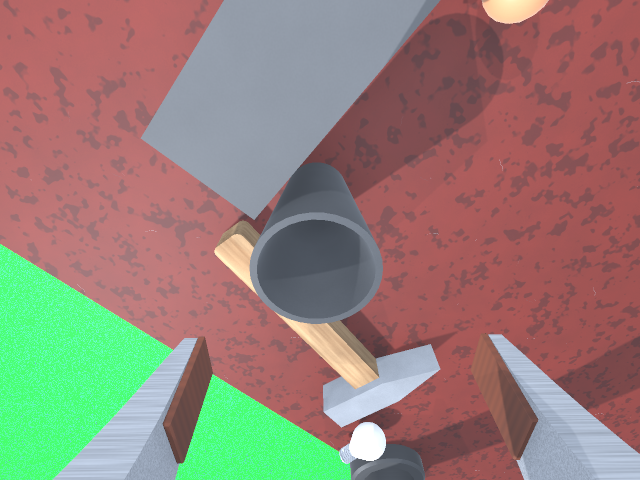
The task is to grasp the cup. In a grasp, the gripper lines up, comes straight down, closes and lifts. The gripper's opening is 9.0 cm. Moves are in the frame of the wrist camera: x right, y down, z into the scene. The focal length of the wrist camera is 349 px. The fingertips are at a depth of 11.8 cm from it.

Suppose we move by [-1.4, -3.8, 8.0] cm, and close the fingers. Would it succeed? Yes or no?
Yes

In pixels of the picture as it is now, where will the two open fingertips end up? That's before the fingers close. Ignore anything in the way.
[230, 241] and [388, 240]

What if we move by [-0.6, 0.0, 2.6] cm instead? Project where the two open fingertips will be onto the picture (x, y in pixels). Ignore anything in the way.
[214, 333] and [431, 331]

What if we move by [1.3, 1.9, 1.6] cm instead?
[255, 391] and [490, 389]

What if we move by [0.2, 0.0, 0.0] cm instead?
[214, 355] and [479, 352]

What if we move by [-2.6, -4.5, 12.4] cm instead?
[228, 231] and [357, 230]

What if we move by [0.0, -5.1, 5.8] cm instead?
[245, 216] and [424, 214]

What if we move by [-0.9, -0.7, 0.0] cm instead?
[183, 333] and [448, 330]

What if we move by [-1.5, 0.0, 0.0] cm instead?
[164, 354] and [429, 351]
